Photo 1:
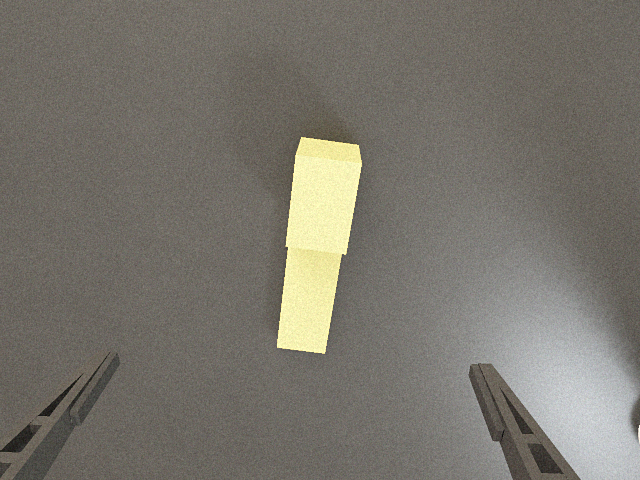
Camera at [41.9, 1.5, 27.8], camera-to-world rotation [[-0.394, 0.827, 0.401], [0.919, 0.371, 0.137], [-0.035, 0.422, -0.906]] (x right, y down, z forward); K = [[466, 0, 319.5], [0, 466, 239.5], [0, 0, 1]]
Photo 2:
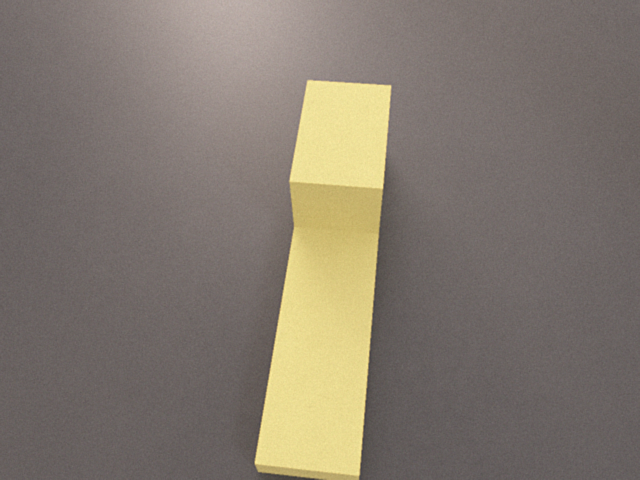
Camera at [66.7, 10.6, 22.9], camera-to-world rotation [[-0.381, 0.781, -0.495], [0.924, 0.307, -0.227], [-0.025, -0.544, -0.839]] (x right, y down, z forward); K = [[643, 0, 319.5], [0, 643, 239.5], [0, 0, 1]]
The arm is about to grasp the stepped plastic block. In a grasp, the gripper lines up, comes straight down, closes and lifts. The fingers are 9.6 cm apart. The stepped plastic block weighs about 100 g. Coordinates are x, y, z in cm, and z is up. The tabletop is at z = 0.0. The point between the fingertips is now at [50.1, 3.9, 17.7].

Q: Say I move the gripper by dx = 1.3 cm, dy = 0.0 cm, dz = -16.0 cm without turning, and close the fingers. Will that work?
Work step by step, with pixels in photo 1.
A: Open fingertips: [228, 199] and [389, 203]
Their height above the table: 1.7 cm
Way in: clear.
The fingers overlap it by 2.4 cm from their tips.
Width at the pads: 3.4 cm
Once gripped, the pads press on it about 5° from head-on.
Weight: about 100 g
Center of mass: [318, 228], 1.8 cm horizontally from the middle of where it's gripped
The pads can hold that.
Answer: Yes

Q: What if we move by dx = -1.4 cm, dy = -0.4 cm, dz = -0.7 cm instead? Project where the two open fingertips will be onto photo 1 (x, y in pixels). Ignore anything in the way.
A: [127, 300] and [476, 310]

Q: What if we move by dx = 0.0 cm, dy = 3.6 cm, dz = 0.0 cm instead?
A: [241, 399] and [580, 411]

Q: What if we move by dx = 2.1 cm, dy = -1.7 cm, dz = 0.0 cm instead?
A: [46, 390] and [378, 402]

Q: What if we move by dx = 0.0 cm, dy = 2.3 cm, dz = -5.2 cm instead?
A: [236, 290] and [487, 297]

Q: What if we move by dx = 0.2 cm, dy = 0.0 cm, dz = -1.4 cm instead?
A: [138, 331] and [453, 342]

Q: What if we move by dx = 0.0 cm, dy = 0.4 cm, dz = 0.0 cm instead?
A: [132, 362] and [480, 374]

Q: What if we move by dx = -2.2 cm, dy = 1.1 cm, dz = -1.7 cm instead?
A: [197, 278] and [527, 288]
